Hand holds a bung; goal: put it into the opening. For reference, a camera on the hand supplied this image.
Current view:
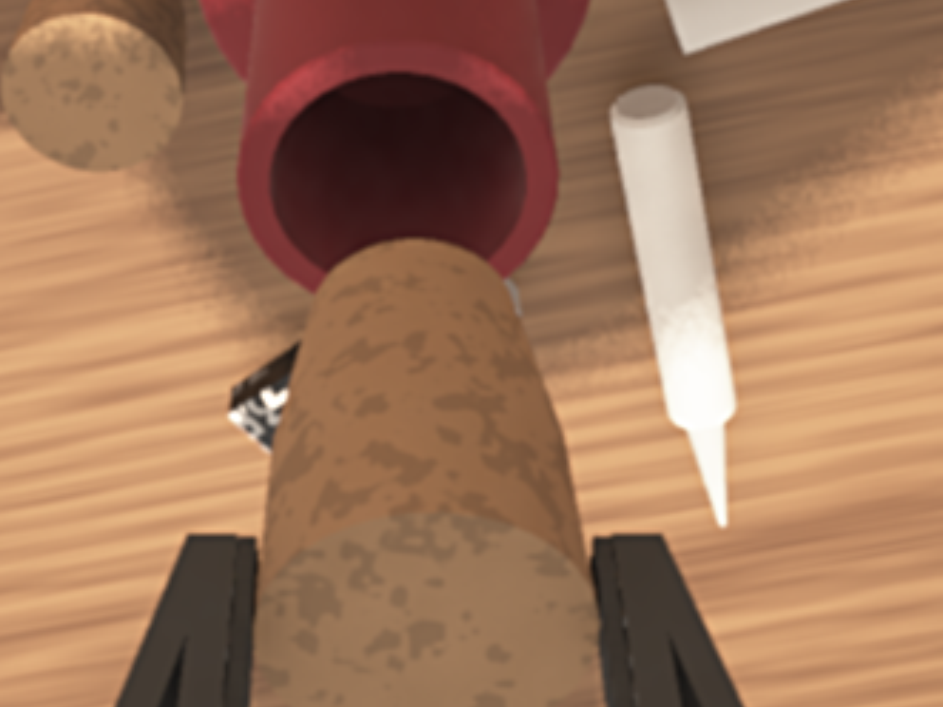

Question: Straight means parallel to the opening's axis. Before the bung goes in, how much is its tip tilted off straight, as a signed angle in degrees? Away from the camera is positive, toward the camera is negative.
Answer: -3°
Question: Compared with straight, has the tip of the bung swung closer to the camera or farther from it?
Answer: closer
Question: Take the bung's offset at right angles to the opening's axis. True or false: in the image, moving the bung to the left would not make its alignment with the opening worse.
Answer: True
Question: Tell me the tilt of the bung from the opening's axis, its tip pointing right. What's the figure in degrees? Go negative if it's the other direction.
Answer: -1
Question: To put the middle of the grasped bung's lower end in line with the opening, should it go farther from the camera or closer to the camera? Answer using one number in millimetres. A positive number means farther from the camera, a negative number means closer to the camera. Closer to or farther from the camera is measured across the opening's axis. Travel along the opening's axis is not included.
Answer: -2
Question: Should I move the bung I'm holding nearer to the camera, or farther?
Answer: I should move it nearer.
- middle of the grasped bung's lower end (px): (412, 323)
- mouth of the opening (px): (398, 185)
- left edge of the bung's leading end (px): (309, 325)
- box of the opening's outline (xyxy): [269, 71, 527, 291]
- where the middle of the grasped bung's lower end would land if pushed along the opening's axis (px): (410, 202)
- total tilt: 3°
